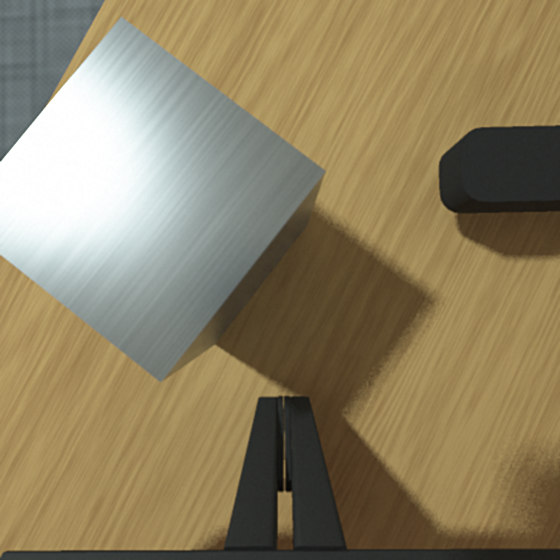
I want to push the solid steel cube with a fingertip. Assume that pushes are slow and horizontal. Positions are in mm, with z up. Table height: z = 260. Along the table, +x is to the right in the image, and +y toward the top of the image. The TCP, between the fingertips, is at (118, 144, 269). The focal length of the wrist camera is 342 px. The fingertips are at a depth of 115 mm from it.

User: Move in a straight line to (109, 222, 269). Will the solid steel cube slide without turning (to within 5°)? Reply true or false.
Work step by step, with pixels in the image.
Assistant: The push goes from (283, 401) to (258, 173).
In the image, it goes mostly up.
The center of mass is at (180, 223). Projected to the push's height, it's at (196, 234).
The push's line passes right of the center of mass.
Pushing up, right of the center of mass, turns it counterclockwise.
Answer: false
